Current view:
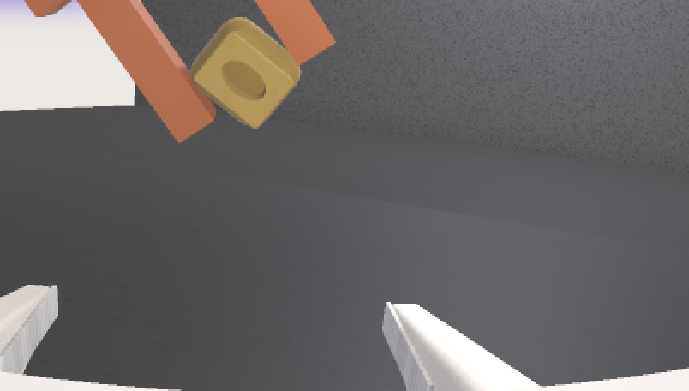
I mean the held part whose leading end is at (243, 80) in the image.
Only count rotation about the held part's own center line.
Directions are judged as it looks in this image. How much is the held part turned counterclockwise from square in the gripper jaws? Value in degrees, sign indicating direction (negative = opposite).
17
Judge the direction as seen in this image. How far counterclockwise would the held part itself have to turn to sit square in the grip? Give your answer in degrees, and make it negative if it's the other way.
-17
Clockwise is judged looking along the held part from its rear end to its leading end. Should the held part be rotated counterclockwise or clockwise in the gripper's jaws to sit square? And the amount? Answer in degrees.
17° counterclockwise
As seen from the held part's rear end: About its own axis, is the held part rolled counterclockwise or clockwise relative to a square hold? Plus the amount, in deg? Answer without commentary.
17° clockwise
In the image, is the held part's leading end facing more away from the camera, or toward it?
Toward
